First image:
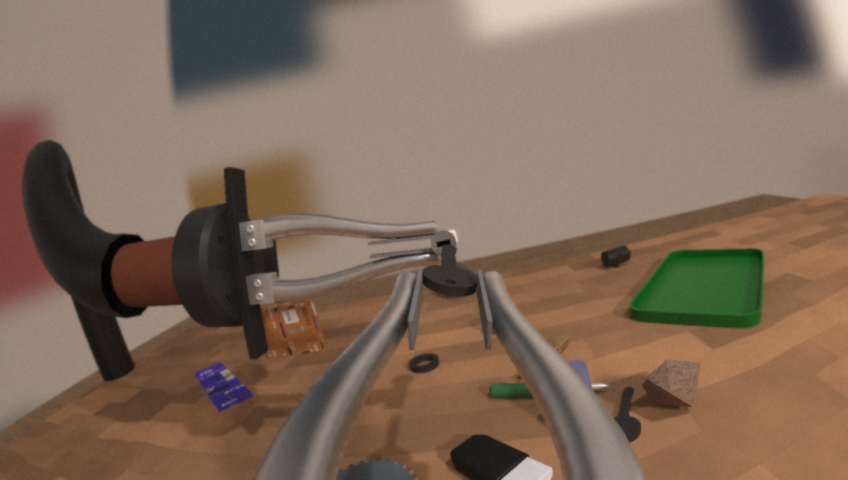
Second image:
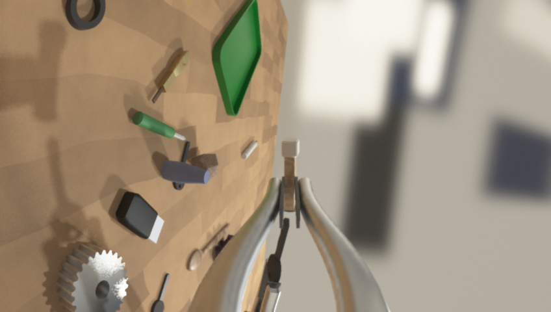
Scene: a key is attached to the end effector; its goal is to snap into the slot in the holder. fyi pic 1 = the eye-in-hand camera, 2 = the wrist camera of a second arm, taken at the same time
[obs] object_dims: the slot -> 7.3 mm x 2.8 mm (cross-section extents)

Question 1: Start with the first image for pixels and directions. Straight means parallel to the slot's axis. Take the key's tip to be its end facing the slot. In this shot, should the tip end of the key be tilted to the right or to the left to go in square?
It should be tilted to the right.

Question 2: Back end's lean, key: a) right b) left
a

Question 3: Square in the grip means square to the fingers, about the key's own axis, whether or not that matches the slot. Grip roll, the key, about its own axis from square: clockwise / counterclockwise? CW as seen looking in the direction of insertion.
clockwise

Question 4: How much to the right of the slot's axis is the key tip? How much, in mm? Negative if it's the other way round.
3.3

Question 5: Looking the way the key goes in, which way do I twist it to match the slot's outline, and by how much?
Counterclockwise, 24°

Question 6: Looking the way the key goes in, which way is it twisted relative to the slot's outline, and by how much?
Clockwise, 24°

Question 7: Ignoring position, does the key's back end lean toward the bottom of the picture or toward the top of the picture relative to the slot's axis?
down

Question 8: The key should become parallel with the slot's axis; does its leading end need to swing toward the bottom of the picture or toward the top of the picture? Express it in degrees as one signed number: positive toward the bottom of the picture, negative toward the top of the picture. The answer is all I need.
12

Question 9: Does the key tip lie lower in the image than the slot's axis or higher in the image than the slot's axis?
lower

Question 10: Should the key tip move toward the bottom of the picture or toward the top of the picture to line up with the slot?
up

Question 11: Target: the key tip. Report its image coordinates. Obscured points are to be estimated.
(449, 247)

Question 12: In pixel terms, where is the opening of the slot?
(443, 243)

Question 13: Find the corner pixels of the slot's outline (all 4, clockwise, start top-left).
(436, 242), (449, 238), (451, 244), (437, 247)

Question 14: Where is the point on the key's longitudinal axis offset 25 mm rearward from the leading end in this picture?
(449, 264)

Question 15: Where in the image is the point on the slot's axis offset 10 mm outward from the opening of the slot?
(442, 244)

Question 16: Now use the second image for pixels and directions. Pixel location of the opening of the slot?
(290, 207)

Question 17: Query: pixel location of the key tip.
(287, 218)

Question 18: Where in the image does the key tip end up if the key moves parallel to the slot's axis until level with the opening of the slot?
(287, 205)

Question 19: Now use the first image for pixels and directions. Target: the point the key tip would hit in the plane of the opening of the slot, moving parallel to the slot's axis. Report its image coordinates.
(450, 245)
